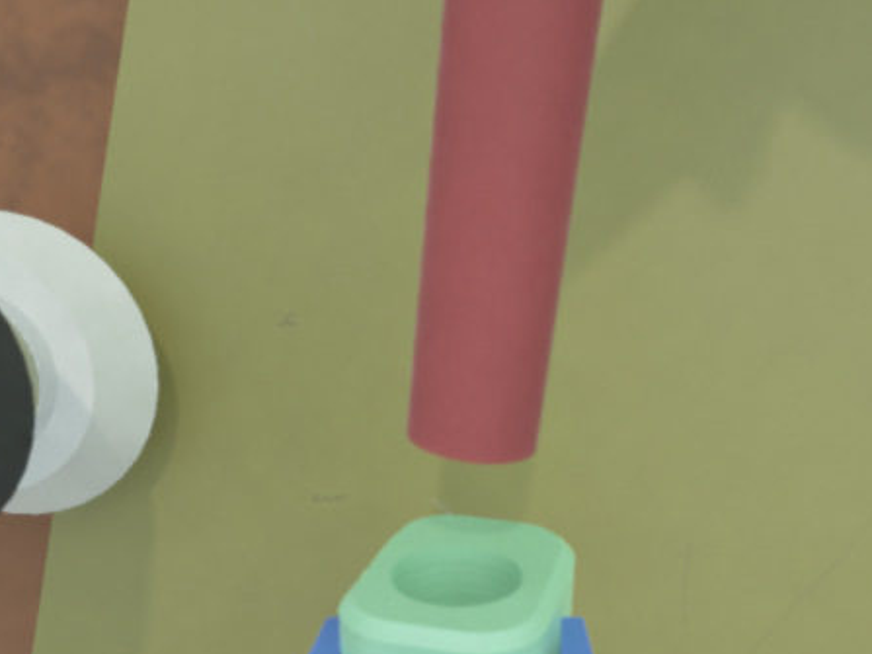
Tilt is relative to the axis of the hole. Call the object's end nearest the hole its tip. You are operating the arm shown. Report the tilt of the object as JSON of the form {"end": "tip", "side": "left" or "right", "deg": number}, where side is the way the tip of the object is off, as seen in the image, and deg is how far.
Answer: {"end": "tip", "side": "left", "deg": 5.6}
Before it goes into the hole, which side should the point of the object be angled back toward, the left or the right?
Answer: It should be angled back toward the right.
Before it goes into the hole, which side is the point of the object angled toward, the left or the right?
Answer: It's angled toward the left.
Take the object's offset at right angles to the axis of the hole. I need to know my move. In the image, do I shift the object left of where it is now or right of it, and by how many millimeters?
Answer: Left of it, 1.7 mm
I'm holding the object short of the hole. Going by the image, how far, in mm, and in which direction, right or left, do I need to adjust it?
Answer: 1.7 mm, left
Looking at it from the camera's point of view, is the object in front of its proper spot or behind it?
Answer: front
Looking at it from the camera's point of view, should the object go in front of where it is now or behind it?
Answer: behind
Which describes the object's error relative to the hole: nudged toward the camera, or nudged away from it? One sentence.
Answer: It's nudged toward the camera.
